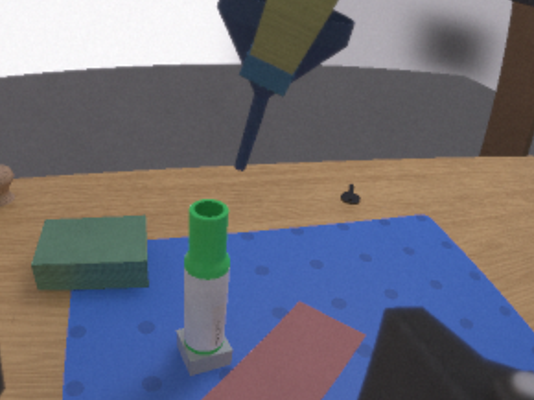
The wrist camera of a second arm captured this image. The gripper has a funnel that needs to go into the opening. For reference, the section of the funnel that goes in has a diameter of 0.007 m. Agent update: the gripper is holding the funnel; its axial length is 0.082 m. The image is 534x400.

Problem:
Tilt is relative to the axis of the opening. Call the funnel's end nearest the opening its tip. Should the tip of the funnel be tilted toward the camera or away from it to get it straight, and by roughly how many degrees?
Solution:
Toward the camera, 5°
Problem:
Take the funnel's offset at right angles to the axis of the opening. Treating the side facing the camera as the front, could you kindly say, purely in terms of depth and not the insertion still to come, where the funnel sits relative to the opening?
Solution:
In front of it
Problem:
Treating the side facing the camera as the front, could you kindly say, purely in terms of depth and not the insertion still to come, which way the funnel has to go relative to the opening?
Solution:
Toward the back
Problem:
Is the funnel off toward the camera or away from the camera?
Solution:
toward the camera
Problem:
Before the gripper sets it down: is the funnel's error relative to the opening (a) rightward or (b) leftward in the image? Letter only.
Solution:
a
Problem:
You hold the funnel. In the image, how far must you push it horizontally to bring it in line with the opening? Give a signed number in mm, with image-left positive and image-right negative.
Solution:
+14.4 mm
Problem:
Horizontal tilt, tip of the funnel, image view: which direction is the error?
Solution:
Left
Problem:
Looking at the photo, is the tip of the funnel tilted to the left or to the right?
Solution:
To the left.
